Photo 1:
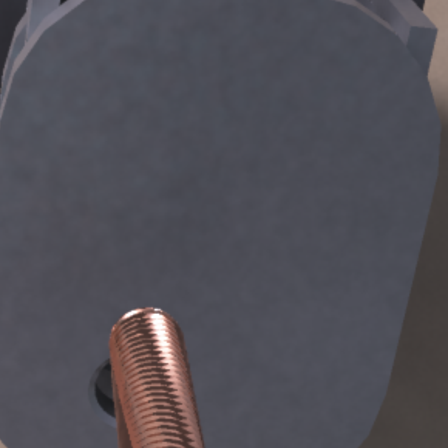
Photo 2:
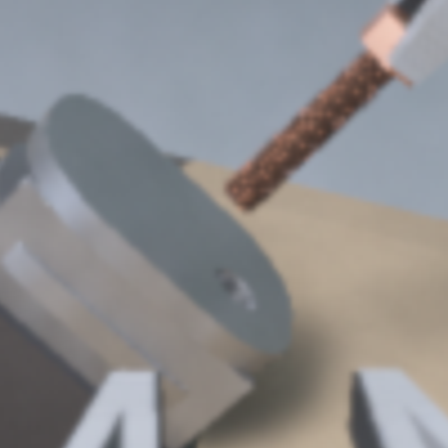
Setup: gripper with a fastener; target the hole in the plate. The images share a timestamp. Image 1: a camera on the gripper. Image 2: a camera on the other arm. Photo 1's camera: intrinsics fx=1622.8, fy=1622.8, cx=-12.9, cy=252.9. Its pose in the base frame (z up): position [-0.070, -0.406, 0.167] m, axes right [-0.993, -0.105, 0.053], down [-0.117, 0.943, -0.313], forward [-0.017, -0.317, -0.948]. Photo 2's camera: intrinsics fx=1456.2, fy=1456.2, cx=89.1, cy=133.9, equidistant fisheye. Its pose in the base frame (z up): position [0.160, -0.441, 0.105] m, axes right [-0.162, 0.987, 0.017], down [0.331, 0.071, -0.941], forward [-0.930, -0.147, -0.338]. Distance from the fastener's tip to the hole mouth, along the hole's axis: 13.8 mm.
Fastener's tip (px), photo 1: (146,340)
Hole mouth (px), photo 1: (132,391)
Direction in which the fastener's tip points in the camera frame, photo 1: [0.03, -0.38, 0.92]
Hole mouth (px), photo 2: (236,288)
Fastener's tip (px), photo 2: (237,198)
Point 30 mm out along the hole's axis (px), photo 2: (349,186)
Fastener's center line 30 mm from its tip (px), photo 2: (352,90)
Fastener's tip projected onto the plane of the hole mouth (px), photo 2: (186,246)
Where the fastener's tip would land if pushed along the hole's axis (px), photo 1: (138,287)
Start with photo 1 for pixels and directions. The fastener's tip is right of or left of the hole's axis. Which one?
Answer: Right
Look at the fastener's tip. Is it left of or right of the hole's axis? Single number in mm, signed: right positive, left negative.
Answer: 2.3
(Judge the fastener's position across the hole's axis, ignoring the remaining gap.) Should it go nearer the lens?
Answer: No
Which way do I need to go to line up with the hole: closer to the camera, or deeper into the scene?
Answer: Deeper into the scene.
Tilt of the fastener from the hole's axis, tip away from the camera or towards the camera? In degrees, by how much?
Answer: 0°
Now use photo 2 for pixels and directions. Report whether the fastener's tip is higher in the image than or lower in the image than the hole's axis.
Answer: Higher
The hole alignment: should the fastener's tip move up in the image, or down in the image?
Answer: Down
